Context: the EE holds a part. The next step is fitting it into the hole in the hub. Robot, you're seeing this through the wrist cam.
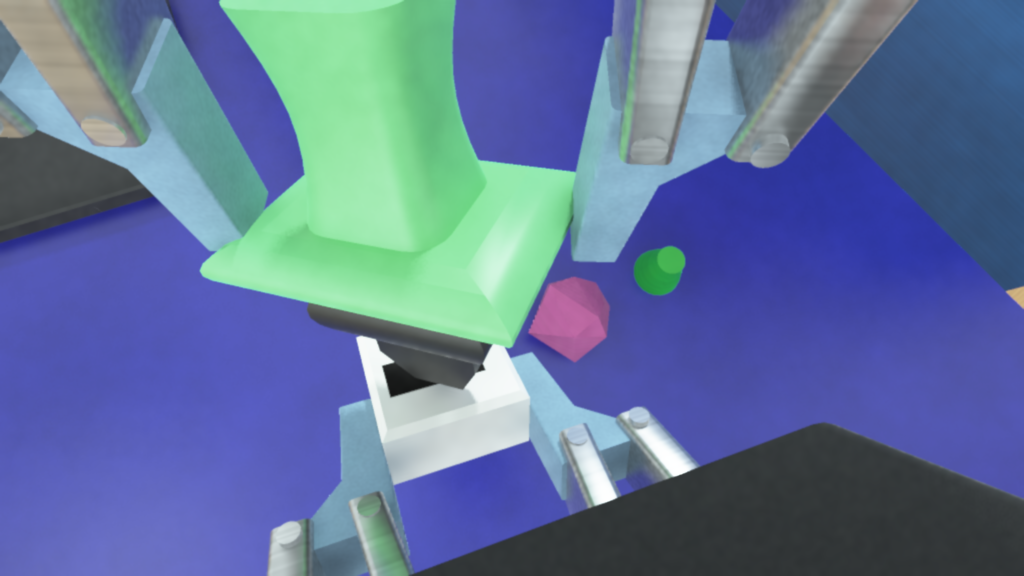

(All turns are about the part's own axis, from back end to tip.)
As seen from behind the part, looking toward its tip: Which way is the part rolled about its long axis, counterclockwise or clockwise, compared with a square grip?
clockwise
